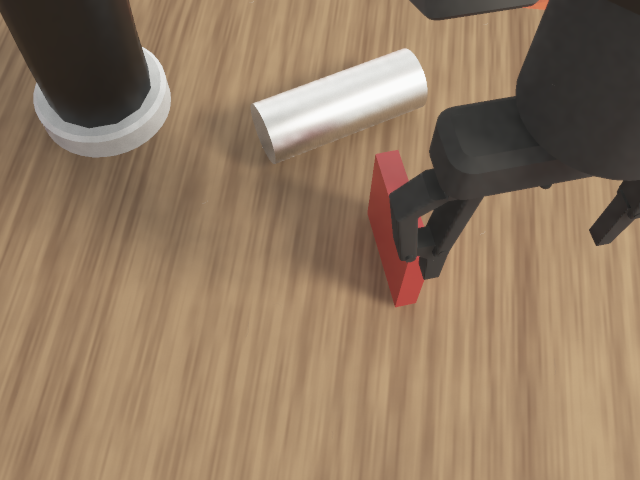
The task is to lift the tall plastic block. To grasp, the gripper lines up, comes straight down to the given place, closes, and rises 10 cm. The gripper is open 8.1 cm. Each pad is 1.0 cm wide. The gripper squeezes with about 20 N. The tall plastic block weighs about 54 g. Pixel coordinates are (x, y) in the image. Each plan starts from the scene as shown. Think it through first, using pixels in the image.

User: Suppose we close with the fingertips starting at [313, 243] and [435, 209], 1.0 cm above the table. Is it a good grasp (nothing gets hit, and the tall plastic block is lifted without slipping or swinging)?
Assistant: Way in: clear.
The fingers overlap it by 5.8 cm from their tips.
Width at the pads: 1.5 cm
Once gripped, the pads press on it about 5° from head-on.
Weight: about 54 g
Center of mass: [396, 231], 1.9 cm horizontally from the middle of where it's gripped
The pads can hold that.
Answer: Yes.

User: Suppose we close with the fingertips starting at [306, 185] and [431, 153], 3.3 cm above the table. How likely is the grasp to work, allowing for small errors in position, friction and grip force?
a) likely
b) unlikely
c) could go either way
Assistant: Way in: clear.
Between the pads: nothing. They close 0.7 cm to the side of it.
Answer: b

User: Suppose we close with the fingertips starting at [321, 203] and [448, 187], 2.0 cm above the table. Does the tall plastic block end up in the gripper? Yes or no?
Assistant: Way in: clear.
The fingers overlap it by 4.8 cm from their tips.
Width at the pads: 1.3 cm
Once gripped, the pads press on it head-on.
Weight: about 54 g
Center of mass: [396, 231], 3.2 cm horizontally from the middle of where it's gripped
The pads can hold that.
Answer: Yes
